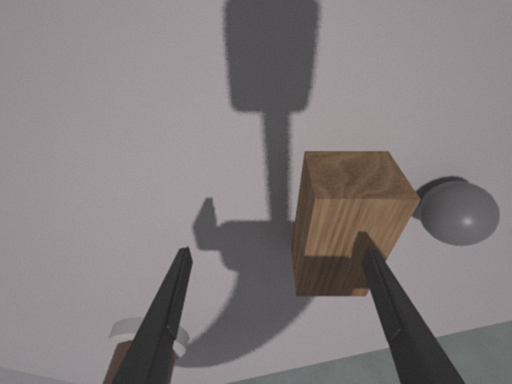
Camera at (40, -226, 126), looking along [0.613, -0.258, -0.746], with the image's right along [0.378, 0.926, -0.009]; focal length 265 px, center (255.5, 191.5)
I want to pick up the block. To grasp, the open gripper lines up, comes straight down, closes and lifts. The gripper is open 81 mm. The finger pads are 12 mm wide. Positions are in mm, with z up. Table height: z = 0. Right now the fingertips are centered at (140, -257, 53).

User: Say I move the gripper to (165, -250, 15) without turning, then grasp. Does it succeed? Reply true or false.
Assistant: false
